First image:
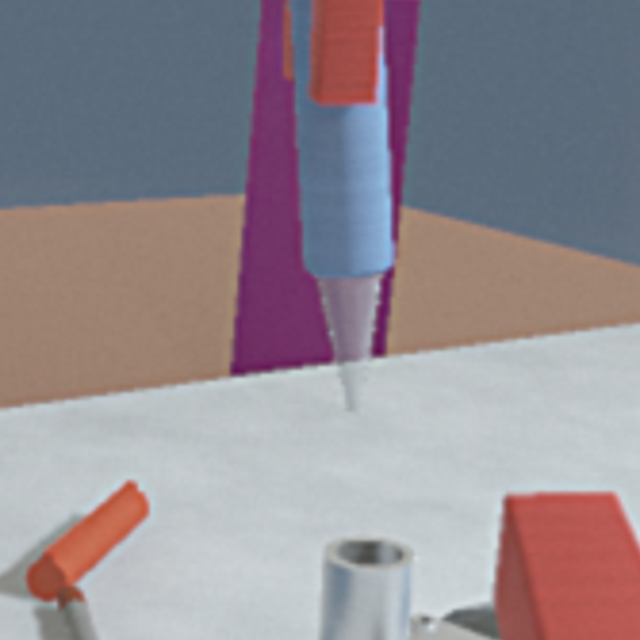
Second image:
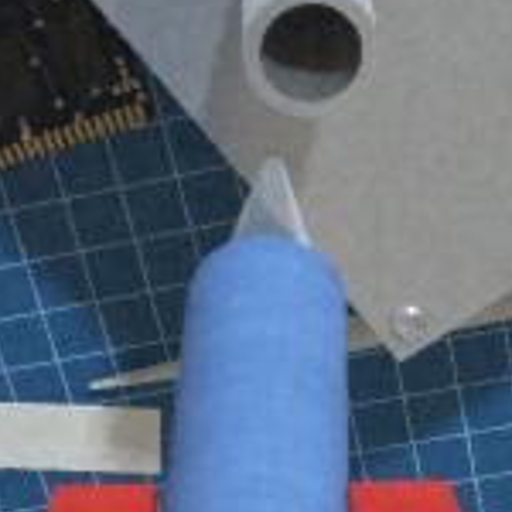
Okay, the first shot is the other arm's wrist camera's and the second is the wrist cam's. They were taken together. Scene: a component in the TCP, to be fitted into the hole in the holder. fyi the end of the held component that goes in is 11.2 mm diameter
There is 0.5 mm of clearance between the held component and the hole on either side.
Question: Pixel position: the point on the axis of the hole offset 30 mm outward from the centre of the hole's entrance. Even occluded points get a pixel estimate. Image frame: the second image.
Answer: (321, 160)
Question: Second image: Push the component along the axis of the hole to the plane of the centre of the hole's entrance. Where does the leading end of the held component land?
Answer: (269, 77)
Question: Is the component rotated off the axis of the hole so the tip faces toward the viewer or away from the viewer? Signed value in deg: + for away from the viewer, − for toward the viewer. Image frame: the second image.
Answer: -5
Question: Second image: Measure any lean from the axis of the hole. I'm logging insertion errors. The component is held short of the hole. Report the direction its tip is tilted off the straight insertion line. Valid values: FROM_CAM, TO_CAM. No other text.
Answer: TO_CAM
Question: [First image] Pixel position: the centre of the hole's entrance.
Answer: (369, 553)
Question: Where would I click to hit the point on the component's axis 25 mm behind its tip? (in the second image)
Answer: (266, 296)
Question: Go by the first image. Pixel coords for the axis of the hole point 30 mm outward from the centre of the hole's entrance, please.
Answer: (379, 391)
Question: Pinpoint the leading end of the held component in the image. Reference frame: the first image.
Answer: (354, 410)
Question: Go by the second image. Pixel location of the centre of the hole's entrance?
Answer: (311, 53)
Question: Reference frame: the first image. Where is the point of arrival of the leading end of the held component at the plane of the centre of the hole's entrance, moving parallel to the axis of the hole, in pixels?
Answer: (347, 542)
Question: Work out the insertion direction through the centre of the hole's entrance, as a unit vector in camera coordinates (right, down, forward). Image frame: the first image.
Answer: [-0.02, 0.94, 0.33]
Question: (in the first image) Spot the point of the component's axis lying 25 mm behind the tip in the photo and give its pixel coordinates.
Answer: (348, 271)
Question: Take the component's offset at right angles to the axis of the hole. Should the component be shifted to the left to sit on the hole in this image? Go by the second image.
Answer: No
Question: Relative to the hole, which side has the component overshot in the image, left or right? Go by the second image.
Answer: Left
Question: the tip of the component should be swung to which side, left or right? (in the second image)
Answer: left
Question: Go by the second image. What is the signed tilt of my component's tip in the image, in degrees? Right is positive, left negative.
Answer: 3°
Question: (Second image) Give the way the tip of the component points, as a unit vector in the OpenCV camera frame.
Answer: [0.04, -0.63, 0.78]
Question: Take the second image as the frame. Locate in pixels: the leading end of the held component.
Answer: (273, 166)
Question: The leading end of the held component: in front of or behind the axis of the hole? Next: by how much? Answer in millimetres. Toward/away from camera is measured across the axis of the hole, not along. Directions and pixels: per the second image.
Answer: 2.6 mm behind
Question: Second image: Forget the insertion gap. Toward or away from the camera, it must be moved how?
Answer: Toward the camera
